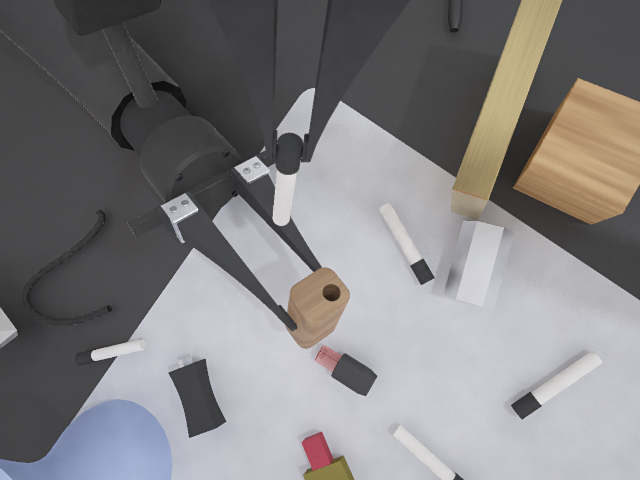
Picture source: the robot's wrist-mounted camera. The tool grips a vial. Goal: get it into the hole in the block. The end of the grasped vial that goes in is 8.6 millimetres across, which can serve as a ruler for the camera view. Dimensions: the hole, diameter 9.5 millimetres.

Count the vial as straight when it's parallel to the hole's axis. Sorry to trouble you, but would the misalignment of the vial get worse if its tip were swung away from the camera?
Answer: No
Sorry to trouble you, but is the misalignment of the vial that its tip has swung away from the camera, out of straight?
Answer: No
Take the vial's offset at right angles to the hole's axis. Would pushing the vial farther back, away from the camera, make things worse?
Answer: Yes
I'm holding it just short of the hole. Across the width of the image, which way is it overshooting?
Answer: To the left.
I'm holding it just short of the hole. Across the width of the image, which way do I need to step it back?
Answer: To the right.
